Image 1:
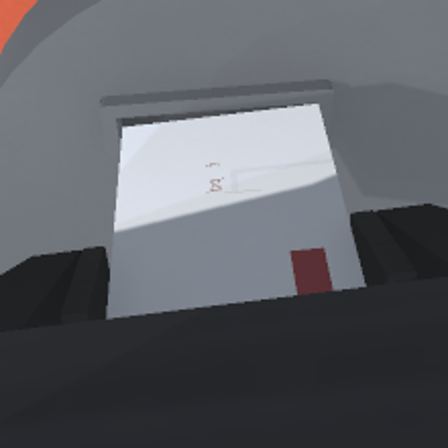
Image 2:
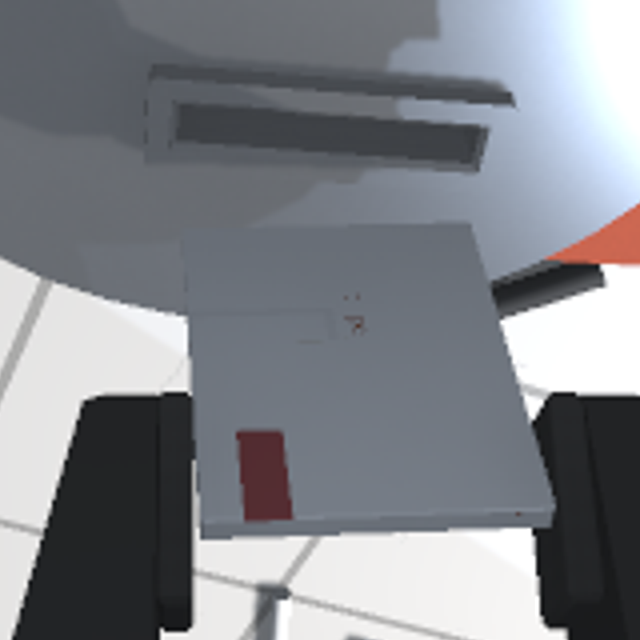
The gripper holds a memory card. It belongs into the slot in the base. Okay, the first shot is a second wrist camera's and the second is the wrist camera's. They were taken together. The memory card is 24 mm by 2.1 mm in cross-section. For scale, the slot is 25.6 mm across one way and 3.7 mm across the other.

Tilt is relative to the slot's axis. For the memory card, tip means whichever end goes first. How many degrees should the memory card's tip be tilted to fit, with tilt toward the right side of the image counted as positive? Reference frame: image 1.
-2.4°

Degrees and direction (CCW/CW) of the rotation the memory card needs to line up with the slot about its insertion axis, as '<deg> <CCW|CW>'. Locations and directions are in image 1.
4.9 CW

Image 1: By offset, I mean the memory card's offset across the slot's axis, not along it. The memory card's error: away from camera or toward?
Toward the camera.

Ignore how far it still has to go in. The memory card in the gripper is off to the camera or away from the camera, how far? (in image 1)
To the camera, 5 mm.

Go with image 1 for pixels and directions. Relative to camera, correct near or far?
Far
